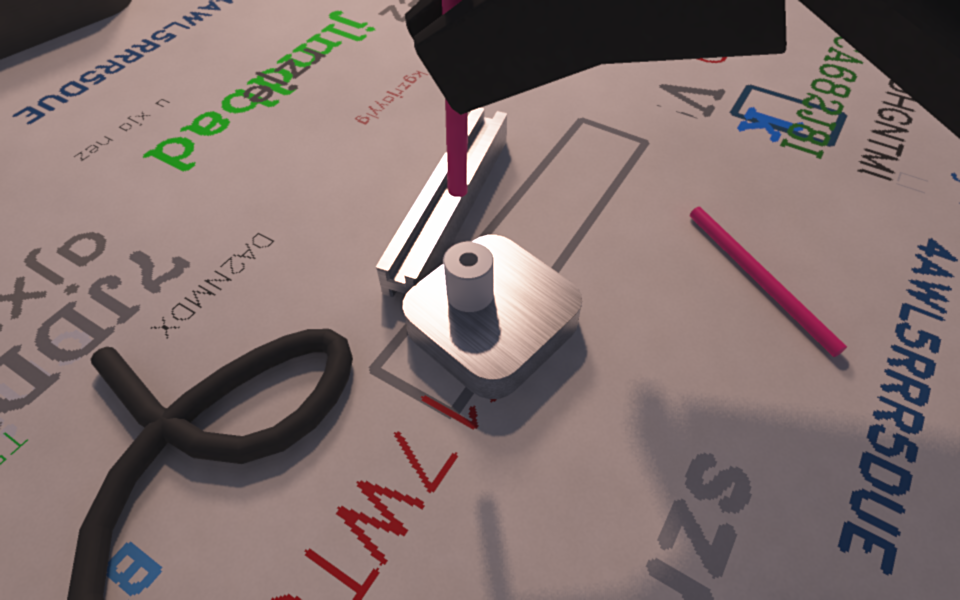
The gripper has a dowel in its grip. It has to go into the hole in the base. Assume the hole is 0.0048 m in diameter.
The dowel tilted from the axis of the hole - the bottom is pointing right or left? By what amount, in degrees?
Left, 2°
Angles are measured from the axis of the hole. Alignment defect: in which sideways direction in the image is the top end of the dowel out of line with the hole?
Right
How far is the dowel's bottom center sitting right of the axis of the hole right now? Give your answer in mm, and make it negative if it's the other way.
-1.7
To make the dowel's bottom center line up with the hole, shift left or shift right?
Right
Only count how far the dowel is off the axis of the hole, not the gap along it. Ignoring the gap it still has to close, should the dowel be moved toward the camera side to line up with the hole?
No
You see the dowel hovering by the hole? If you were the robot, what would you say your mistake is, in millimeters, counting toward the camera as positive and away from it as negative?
+2.8 mm
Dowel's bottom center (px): (457, 190)
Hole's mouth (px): (468, 259)
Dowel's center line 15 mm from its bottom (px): (456, 133)
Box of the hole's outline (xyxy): [459, 252, 478, 266]
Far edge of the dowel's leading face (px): (457, 184)
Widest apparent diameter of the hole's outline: 19 px
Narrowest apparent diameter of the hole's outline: 14 px
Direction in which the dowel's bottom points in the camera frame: [-0.02, 0.62, 0.79]
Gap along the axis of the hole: 25.8 mm
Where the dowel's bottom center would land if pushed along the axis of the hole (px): (462, 268)
